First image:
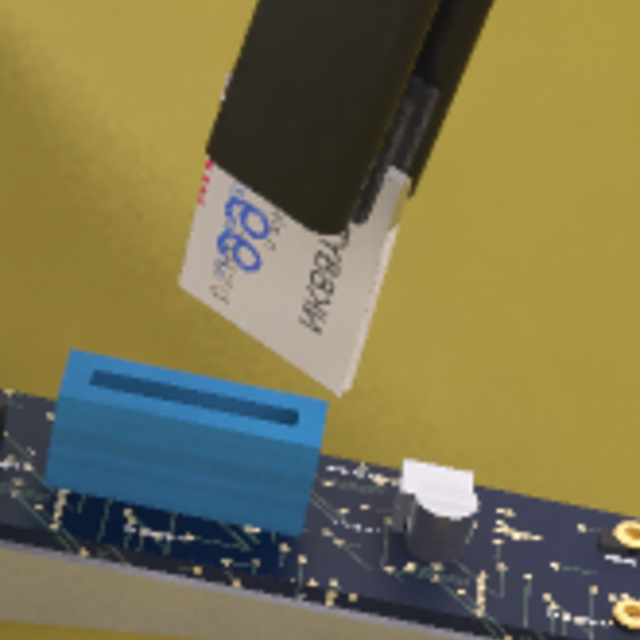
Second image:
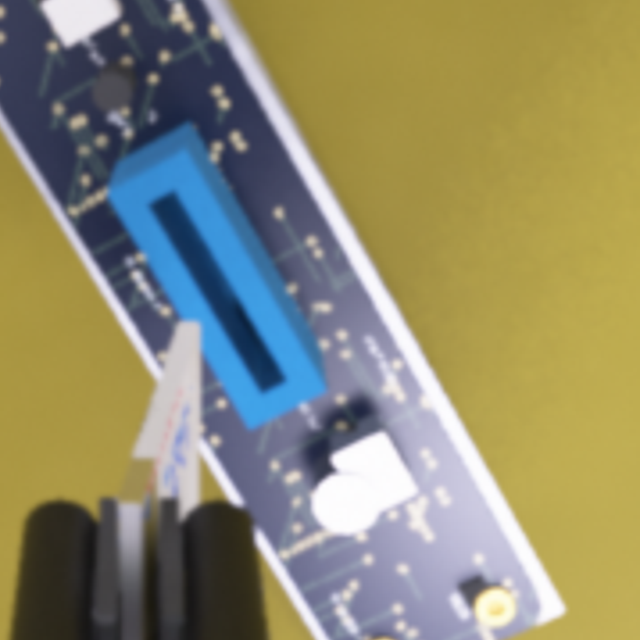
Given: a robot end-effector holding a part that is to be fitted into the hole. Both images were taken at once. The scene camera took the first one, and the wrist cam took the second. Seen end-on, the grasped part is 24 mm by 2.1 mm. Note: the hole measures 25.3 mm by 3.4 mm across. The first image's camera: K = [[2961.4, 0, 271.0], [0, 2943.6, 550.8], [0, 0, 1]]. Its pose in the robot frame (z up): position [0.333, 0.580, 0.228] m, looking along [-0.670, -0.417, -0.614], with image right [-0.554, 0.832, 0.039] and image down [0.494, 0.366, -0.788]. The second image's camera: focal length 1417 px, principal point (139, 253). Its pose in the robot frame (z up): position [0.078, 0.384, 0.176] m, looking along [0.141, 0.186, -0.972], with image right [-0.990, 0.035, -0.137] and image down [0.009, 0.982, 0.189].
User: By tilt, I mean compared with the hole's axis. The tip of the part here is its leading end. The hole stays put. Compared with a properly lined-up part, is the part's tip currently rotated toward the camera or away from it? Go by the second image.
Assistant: The tip is rotated 6° toward the camera.

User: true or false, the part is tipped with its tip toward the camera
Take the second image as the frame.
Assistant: true

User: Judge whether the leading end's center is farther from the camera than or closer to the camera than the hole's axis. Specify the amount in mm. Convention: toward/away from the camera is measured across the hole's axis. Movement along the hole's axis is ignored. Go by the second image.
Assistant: Farther, 9.2 mm

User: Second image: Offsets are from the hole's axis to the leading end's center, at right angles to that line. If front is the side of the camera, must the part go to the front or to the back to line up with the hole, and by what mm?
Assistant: To the front, 9.2 mm.

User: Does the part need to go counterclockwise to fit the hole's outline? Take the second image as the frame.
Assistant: Yes

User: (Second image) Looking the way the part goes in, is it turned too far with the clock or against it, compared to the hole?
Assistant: With it

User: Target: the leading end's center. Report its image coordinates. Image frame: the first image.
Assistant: (263, 337)

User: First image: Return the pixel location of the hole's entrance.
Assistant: (194, 398)

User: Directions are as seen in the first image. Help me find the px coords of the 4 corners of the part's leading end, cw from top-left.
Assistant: (178, 286), (189, 278), (350, 389), (339, 397)

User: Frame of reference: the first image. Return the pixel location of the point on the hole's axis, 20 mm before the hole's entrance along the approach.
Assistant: (221, 260)

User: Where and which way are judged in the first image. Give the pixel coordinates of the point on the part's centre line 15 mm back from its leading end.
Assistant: (288, 241)

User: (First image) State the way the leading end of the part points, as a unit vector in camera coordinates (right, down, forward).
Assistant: [-0.19, 0.66, 0.72]

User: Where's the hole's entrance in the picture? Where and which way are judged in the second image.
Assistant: (218, 294)

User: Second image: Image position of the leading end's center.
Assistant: (189, 427)

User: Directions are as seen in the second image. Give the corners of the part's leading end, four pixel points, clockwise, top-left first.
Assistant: (179, 320), (200, 322), (198, 527), (179, 525)

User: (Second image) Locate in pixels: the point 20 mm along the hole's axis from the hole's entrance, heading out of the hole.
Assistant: (215, 362)

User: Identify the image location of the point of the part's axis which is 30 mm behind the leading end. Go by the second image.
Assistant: (136, 612)

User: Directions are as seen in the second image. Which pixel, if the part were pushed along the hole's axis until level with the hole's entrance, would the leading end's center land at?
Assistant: (194, 370)

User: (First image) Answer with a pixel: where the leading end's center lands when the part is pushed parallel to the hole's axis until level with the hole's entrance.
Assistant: (241, 441)

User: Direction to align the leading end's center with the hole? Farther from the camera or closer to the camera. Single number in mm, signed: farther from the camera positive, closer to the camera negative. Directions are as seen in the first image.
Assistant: 6.8

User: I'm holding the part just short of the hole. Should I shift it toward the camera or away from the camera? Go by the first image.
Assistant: I should shift it away from the camera.
